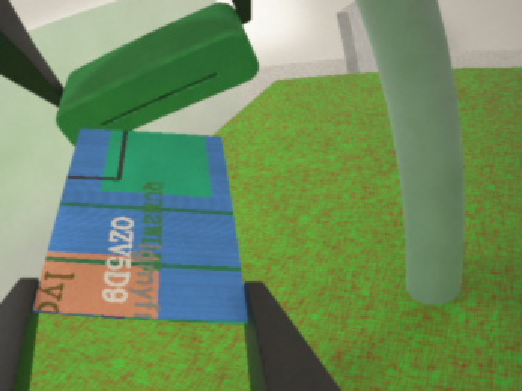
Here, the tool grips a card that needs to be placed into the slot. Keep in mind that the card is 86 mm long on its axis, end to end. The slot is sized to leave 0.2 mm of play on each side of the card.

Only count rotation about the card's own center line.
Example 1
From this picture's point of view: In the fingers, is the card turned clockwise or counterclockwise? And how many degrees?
Clockwise, 1°

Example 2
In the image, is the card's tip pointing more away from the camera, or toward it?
Away
